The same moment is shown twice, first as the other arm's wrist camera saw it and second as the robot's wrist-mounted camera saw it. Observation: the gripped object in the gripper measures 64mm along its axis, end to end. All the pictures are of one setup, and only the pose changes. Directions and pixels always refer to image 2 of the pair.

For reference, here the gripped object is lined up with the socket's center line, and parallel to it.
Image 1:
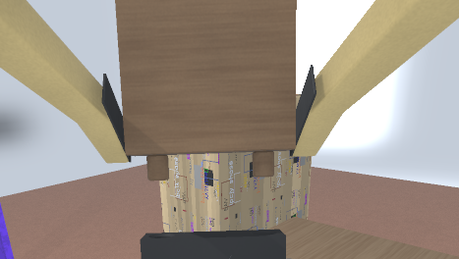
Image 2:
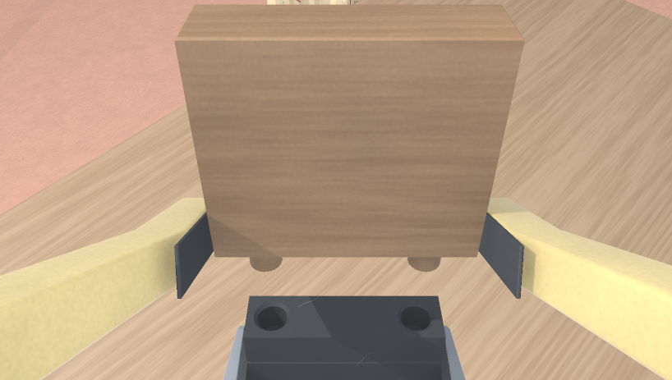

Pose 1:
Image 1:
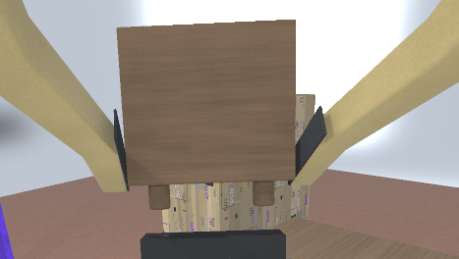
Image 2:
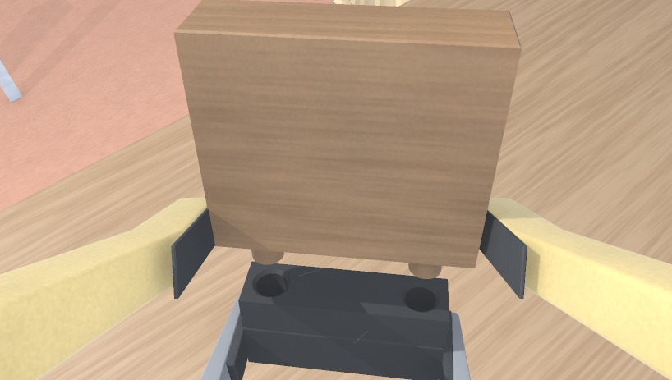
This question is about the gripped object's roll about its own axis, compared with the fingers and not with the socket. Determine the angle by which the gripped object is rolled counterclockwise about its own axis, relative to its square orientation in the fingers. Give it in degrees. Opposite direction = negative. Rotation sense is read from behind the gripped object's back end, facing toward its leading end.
-7

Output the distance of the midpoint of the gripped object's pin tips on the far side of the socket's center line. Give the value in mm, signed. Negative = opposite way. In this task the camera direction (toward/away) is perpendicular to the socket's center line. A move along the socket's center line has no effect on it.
0.0

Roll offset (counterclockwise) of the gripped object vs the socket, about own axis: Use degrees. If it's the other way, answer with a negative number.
0

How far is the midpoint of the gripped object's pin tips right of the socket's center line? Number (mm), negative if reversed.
0.0
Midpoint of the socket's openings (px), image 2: [345, 289]
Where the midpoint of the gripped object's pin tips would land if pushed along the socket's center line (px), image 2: [345, 289]
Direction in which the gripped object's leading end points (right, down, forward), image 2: [0.01, 0.79, 0.61]
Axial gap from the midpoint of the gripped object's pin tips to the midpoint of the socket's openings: 10.7 mm

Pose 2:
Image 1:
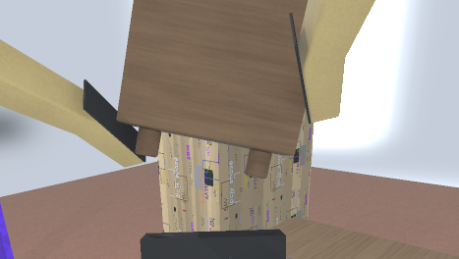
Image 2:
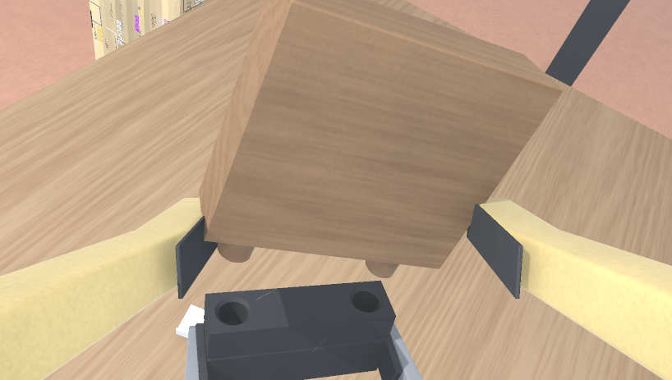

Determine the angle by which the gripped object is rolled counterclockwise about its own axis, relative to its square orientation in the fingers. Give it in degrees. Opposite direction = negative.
15

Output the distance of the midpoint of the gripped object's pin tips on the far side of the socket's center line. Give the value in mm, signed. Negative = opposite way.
-8.7

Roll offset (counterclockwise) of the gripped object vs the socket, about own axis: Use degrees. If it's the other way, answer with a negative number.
0

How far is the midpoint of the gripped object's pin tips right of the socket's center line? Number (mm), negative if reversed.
-0.3
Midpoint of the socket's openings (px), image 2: [302, 305]
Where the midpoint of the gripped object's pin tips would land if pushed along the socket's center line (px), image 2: [296, 328]
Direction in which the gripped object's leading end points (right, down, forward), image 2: [-0.38, 0.77, 0.51]
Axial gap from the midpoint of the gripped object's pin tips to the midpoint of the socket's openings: 26.5 mm

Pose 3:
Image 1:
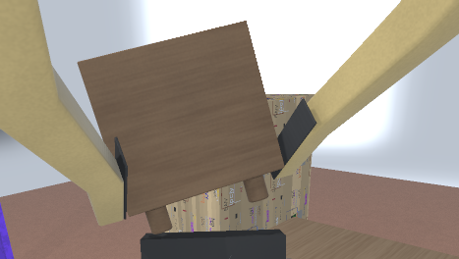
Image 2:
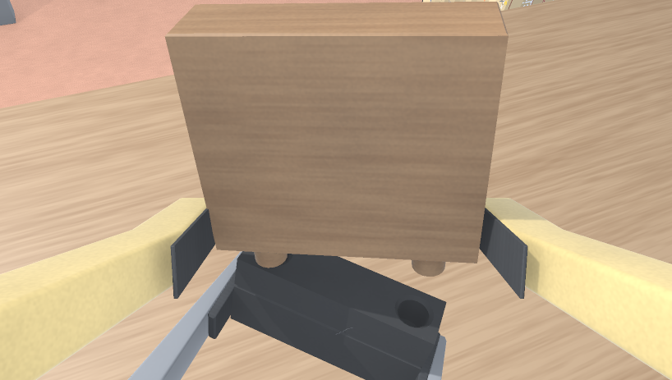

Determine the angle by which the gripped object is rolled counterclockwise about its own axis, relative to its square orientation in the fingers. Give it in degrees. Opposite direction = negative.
-7

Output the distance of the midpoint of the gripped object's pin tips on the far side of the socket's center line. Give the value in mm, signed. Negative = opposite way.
0.0

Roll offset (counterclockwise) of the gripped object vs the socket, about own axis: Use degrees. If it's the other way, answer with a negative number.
13

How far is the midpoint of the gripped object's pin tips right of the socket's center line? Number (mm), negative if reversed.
0.0
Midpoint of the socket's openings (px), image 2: [342, 280]
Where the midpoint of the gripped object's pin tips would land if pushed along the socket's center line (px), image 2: [342, 280]
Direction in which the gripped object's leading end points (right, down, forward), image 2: [0.05, 0.80, 0.59]
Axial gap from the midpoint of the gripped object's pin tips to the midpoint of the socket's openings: 7.5 mm
